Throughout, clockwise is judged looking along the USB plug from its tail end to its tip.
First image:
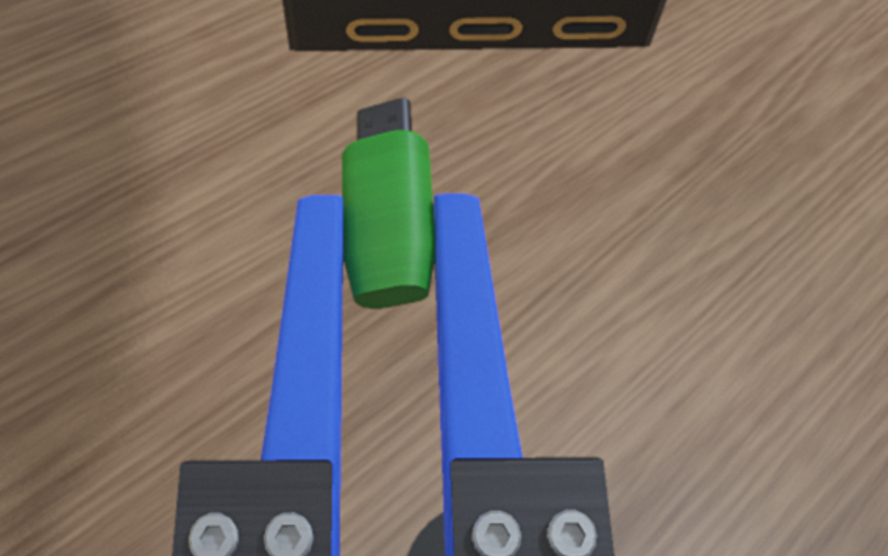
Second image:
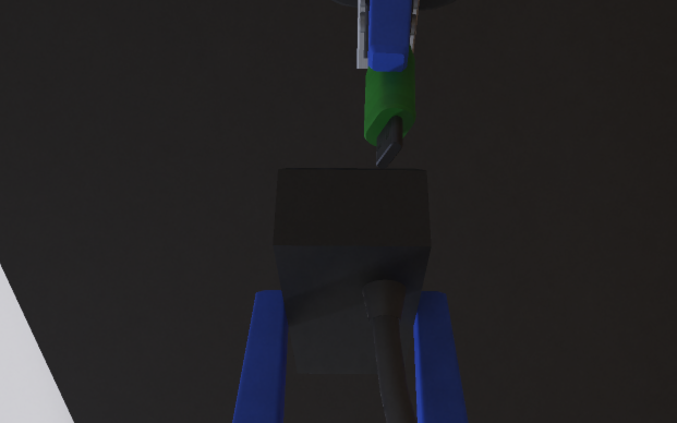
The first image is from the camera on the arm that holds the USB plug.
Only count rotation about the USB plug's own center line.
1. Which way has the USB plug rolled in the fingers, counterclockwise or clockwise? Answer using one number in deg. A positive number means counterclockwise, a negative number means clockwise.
23

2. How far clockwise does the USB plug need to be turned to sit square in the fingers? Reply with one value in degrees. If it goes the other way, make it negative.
23
